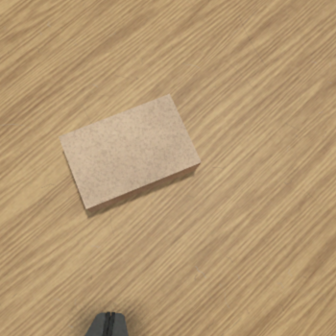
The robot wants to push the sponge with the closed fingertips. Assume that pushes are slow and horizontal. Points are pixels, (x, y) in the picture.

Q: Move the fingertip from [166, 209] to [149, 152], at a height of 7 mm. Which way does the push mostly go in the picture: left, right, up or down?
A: up

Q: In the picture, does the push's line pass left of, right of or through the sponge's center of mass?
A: Right of it

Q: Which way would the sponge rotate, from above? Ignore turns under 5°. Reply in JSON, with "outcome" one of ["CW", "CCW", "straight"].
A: {"outcome": "CCW"}
